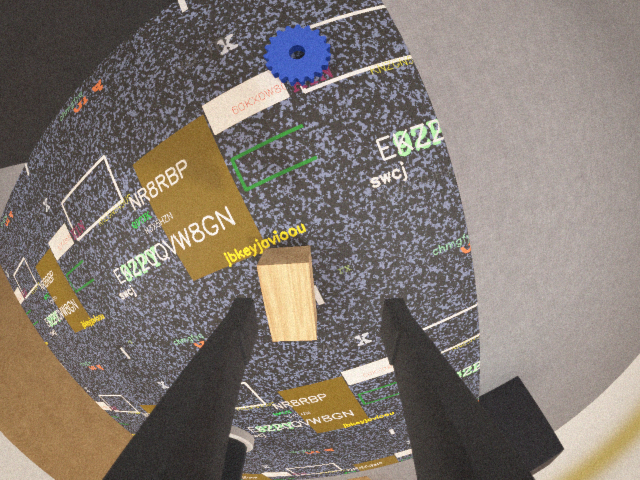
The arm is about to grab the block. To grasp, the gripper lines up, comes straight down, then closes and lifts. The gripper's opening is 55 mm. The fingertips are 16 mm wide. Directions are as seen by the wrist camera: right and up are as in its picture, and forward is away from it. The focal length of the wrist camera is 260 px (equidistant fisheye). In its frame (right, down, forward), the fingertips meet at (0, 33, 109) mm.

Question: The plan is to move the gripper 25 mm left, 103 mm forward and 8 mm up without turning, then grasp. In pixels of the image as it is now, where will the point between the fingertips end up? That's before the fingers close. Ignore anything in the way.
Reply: (288, 270)

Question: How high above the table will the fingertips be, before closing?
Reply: 31 mm

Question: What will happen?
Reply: It's held firmly, and lifts cleanly.

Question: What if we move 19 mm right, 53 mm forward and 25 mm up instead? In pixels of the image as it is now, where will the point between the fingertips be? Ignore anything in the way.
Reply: (350, 252)

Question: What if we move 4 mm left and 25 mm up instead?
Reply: (309, 259)

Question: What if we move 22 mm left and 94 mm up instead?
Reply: (271, 109)

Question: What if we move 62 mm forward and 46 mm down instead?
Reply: (319, 353)

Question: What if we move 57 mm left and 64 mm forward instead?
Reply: (237, 287)

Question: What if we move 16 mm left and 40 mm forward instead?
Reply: (292, 297)

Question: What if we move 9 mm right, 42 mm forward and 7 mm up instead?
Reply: (334, 285)

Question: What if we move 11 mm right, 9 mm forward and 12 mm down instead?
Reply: (342, 334)
